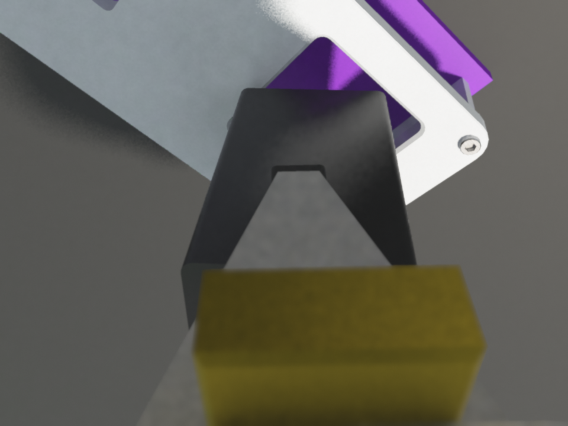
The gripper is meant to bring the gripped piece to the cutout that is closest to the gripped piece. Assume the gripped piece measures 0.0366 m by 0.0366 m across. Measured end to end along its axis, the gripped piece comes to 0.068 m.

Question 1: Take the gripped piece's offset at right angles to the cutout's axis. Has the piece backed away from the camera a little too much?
Yes
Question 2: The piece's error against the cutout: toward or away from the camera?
Away
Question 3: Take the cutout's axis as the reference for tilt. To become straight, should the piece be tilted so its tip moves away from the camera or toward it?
It should be tilted so its tip moves toward the camera.
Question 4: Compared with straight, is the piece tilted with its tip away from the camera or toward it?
It's tilted with its tip away from the camera.
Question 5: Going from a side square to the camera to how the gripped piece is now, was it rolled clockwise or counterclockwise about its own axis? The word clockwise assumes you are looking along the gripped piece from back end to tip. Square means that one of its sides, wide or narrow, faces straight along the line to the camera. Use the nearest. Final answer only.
counterclockwise
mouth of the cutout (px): [323, 128]
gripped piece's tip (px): [311, 154]
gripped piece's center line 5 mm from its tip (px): [310, 163]
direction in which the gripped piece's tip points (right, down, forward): [0.07, -0.57, 0.82]
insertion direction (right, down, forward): [0.11, -0.67, 0.73]
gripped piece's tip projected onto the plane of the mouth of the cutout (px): [312, 143]
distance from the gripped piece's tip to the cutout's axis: 6.0 mm
